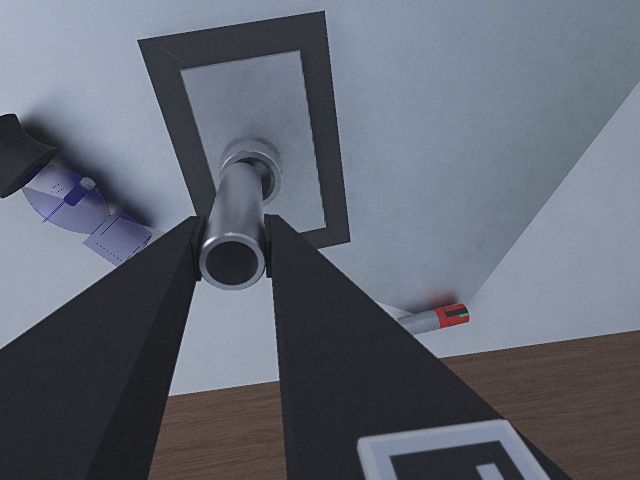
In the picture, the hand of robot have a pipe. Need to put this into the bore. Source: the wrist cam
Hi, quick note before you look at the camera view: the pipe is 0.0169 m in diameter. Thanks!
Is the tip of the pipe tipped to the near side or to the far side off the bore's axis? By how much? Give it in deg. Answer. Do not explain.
0°

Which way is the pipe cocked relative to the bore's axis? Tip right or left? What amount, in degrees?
0°

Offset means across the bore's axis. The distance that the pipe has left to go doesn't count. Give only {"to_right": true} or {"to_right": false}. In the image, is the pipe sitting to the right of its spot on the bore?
{"to_right": false}
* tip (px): [241, 181]
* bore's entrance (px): [251, 181]
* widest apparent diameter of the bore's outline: 41 px
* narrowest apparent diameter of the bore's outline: 39 px
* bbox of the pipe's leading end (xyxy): [221, 162, 261, 200]
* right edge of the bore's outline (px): [271, 183]
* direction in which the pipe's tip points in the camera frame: [-0.16, -0.43, 0.89]
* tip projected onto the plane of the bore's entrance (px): [241, 181]
